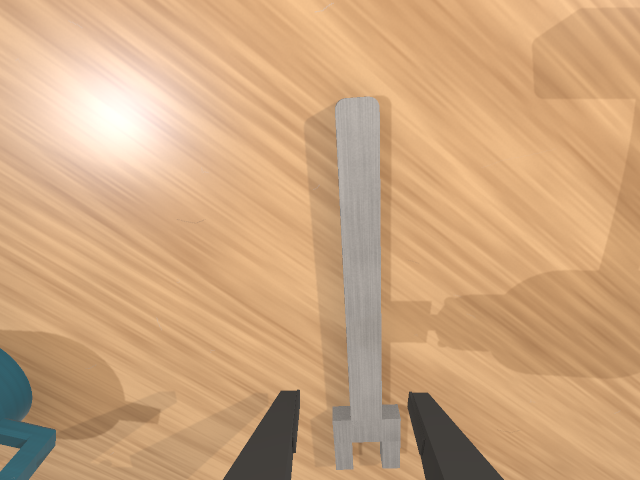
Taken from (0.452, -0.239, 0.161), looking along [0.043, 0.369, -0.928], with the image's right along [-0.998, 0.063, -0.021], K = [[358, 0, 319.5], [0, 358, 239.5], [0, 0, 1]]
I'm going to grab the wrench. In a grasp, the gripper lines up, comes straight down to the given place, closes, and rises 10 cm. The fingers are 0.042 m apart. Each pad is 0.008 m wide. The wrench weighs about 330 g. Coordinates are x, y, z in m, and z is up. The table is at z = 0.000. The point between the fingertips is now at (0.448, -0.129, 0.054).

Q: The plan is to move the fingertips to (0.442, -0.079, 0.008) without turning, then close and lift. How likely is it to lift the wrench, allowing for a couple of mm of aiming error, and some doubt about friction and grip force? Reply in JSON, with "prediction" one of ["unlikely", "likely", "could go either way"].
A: {"prediction": "likely"}

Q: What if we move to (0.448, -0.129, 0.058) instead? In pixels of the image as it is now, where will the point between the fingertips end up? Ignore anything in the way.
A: (354, 406)

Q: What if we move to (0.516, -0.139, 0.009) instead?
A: (212, 318)
